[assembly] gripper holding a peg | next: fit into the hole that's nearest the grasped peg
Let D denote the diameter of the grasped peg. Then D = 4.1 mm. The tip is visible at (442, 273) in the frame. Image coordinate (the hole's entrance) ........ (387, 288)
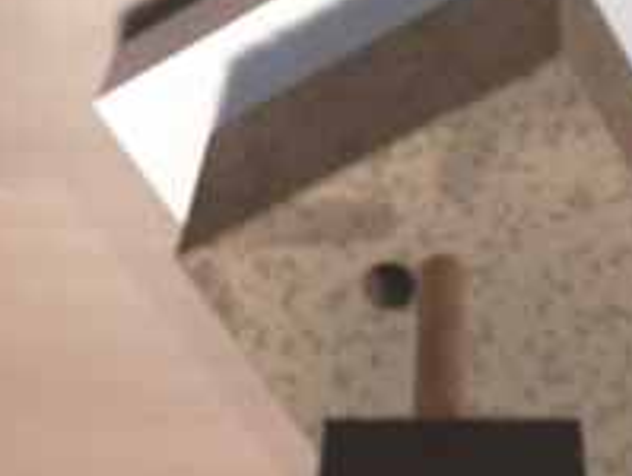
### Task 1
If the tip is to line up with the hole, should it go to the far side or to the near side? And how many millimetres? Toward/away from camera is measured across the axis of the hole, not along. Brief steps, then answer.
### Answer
Tip at (442, 273), hole at (387, 288)
Gap along the axis ≈ 10.7 mm
Pushed straight in, it lands at (446, 213)
Its miss has a component of 79.5 px to the near side
Scale that way ≈ 9.82 px/mm
Offset = 79.5 / 9.82 = 8.1 mm
Final answer: 8.1 mm to the far side

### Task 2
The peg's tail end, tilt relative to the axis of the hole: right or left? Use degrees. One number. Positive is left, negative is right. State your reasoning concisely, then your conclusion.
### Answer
Tip at (442, 273)
20 mm back along its center line: (439, 391)
If it were straight, that would be at (433, 400)
The difference has a component of 6.1 px right
At about 12.88 px/mm, that's 6.1 / 12.88 = 0.5 mm
Its tail end leans asin(0.5 / 20) = 1° that way, so its tip points left
Final answer: -1

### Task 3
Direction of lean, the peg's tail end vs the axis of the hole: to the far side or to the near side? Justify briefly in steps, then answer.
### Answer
If it were straight, the peg would be seen about 29° from end-on
It's seen about 27° from end-on
Its tail end leans 29 - 27 = 2° to the near side, so its tip points to the far side
Final answer: near side
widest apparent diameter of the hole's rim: 55 px
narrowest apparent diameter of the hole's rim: 48 px
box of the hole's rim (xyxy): [360, 263, 415, 311]
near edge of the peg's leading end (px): (444, 251)
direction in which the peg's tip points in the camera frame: [0.02, -0.56, 0.83]
